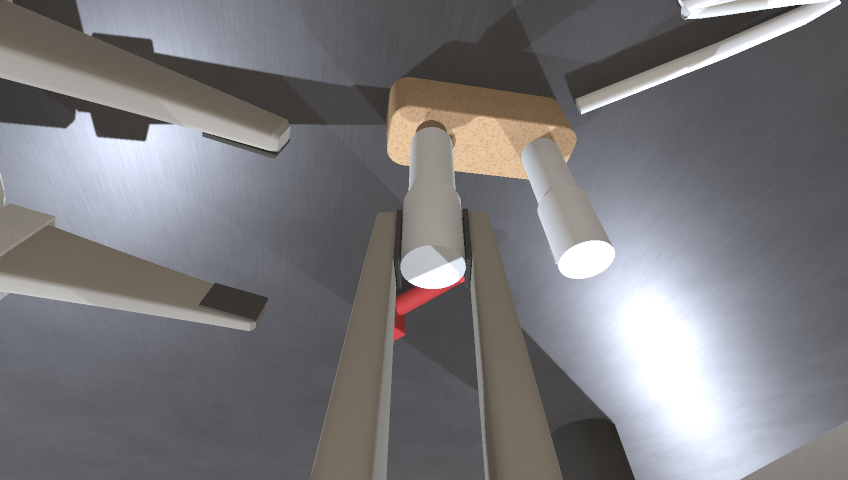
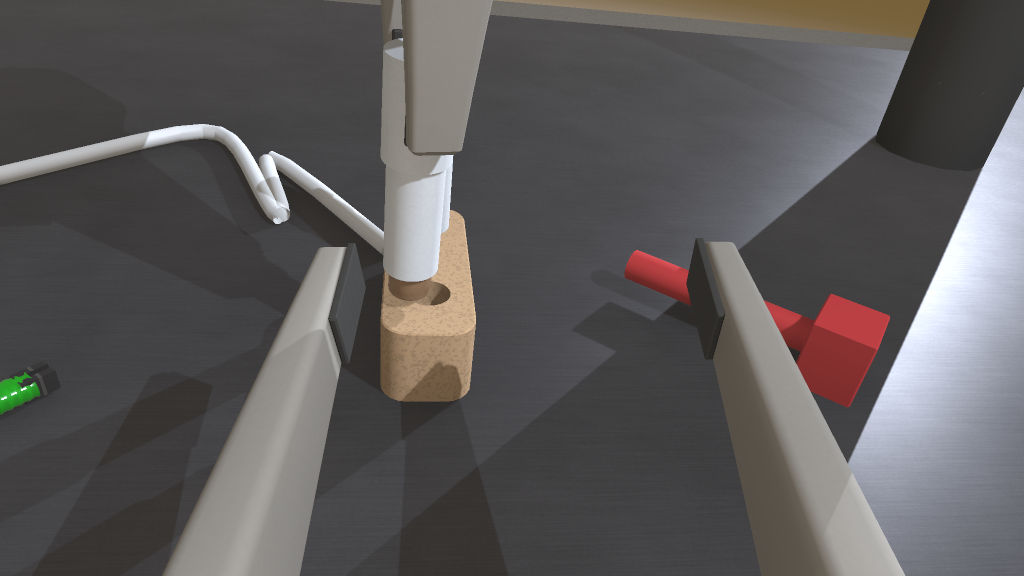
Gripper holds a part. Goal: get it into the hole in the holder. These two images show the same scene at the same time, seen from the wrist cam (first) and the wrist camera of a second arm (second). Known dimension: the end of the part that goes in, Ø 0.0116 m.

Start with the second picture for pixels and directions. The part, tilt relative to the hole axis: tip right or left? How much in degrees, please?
1.2 degrees left
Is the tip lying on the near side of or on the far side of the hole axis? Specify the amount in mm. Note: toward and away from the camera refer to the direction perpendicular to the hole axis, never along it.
4.7 mm to the near side
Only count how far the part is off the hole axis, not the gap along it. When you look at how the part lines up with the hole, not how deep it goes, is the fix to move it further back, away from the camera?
Yes
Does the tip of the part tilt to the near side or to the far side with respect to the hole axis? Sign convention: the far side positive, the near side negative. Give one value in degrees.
3.8
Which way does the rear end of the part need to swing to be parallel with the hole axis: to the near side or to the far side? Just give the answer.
Far side
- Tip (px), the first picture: (431, 133)
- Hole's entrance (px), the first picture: (439, 141)
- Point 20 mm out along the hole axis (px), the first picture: (444, 172)
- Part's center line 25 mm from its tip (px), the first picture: (431, 174)
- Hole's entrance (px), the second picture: (428, 292)
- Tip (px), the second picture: (409, 288)
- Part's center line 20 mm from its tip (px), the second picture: (412, 226)
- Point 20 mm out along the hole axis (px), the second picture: (431, 231)
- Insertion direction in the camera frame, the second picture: [-0.11, 0.83, 0.54]
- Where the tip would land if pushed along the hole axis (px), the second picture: (409, 301)
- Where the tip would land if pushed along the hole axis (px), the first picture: (430, 127)
